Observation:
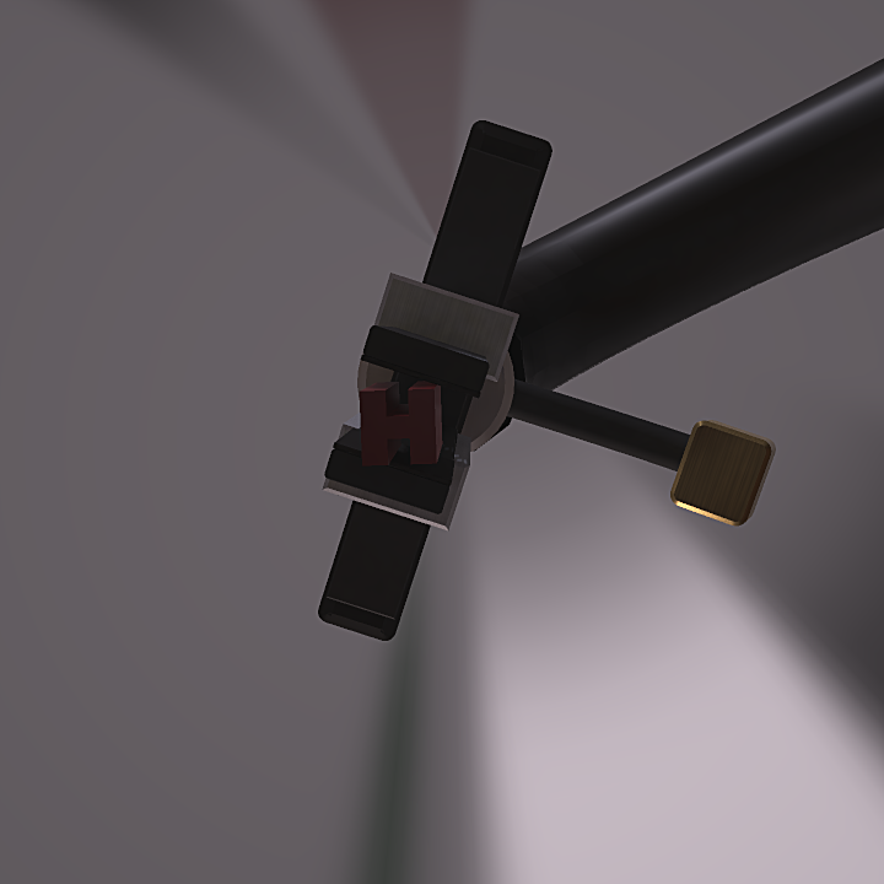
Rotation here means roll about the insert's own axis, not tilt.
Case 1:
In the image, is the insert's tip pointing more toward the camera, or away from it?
toward
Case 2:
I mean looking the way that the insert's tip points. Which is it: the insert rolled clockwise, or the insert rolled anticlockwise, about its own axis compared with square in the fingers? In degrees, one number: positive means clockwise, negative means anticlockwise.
20
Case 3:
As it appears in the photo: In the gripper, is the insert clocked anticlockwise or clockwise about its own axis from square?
anticlockwise
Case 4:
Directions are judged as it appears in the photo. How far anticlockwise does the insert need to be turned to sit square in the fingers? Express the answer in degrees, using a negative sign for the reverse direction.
-20
